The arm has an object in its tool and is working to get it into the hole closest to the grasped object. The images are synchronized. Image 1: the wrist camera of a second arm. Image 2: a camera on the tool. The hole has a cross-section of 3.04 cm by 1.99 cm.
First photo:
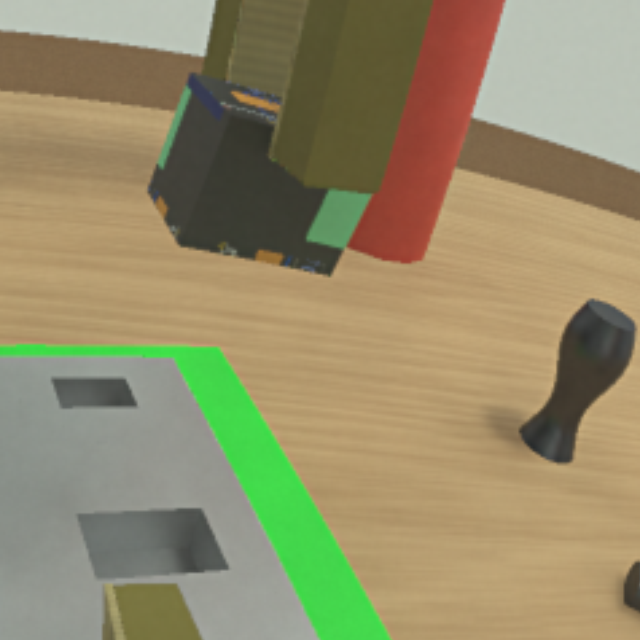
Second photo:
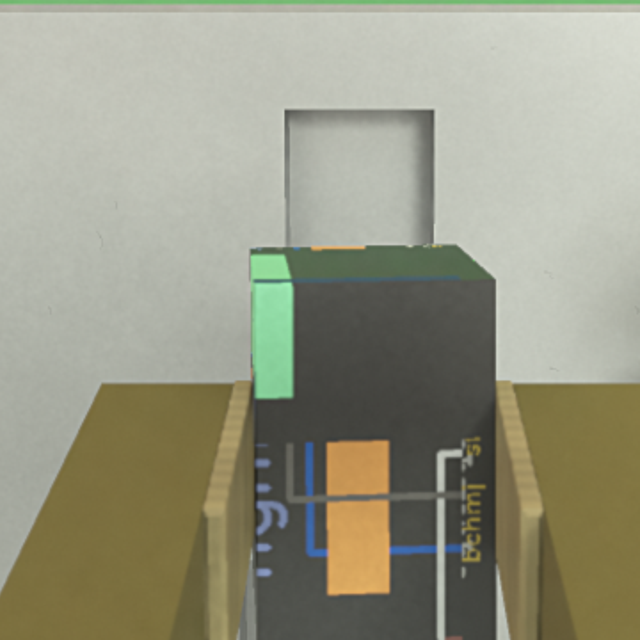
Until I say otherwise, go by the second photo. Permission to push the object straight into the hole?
No. Swing the object's rear end 5° to the left and 7° toward the bottom of the picture, pivoting on its leading end. Then guide it straight in.
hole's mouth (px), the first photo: (152, 541)
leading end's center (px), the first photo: (238, 232)
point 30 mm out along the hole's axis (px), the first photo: (182, 434)
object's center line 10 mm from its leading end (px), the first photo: (260, 182)
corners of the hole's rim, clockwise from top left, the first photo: (76, 513), (201, 507), (230, 569), (96, 580)
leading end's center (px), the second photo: (354, 405)
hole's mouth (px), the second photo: (359, 221)
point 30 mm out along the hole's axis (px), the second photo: (357, 281)
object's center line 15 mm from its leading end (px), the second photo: (368, 445)
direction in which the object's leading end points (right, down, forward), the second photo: [-0.09, -0.05, 1.00]
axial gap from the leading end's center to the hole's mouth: 73.7 mm
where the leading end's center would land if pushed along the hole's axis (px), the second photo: (360, 217)
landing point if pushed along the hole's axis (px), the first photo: (154, 542)
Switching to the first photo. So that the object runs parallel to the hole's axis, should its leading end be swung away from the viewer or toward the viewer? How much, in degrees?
1° toward
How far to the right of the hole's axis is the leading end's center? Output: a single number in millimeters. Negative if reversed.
0.5
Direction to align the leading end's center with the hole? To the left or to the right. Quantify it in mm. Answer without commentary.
0.5 mm left
